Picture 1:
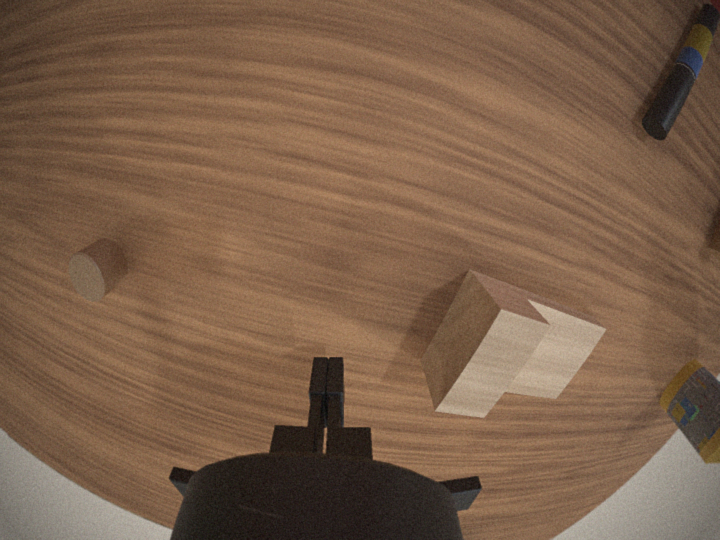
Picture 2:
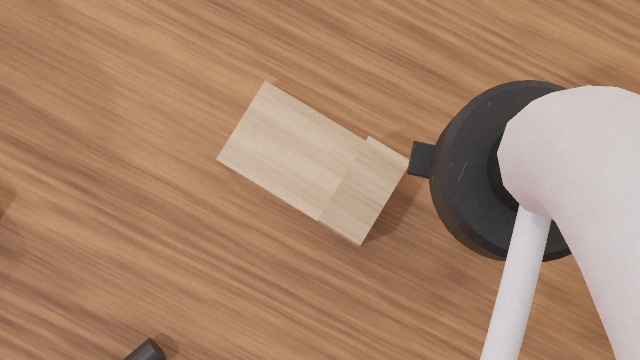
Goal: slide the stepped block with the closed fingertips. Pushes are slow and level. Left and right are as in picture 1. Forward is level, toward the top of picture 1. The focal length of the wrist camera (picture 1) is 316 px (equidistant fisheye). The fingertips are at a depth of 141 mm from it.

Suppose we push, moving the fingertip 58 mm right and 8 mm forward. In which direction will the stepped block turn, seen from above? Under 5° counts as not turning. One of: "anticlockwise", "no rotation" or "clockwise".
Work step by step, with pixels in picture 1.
The push goes from (329, 375) to (454, 357).
In picture 1, it goes mostly right.
The center of mass is at (512, 348). Projected to the push's height, it's at (514, 352).
The push's line passes through the center of mass.
Pushing right, through the center of mass, slides it with almost no turn.
Answer: no rotation
